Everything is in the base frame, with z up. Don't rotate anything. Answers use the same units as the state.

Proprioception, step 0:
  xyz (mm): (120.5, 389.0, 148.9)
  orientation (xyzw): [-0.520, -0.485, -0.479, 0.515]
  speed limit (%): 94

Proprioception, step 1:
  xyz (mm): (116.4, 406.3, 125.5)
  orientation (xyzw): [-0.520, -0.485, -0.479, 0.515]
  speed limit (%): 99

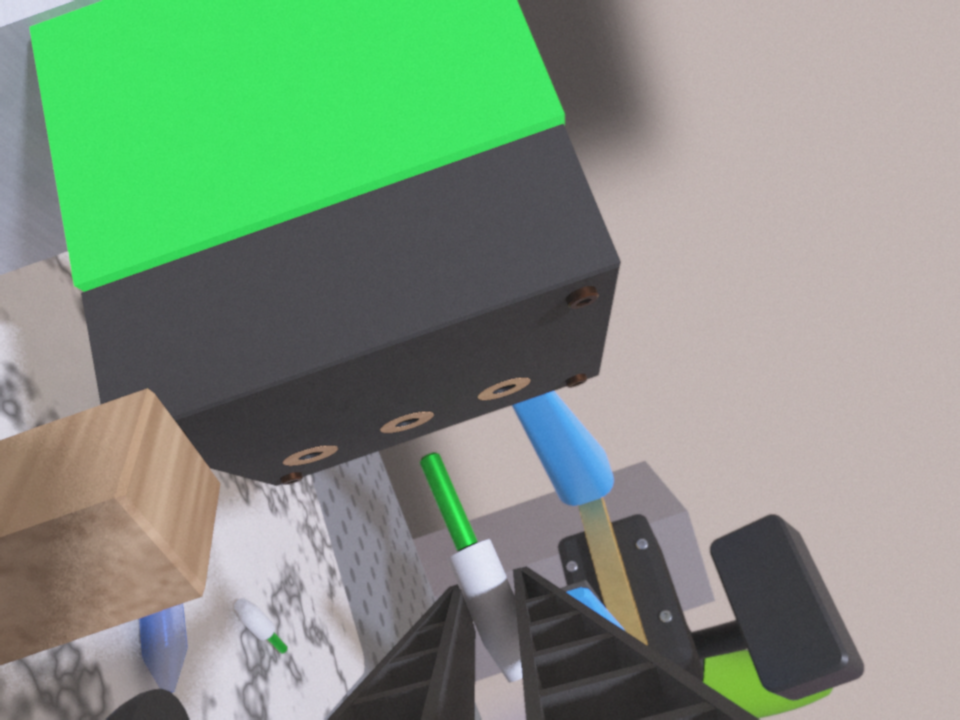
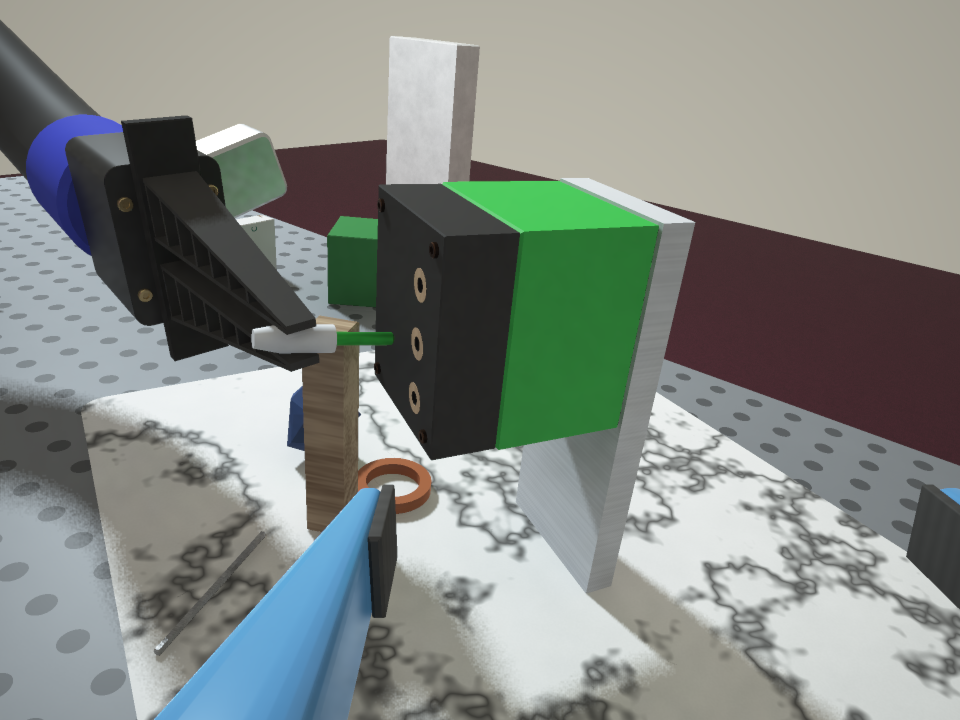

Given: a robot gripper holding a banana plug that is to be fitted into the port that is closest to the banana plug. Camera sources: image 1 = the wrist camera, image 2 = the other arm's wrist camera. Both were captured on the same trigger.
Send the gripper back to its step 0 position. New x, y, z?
(120.5, 389.0, 148.9)
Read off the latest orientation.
[-0.520, -0.485, -0.479, 0.515]
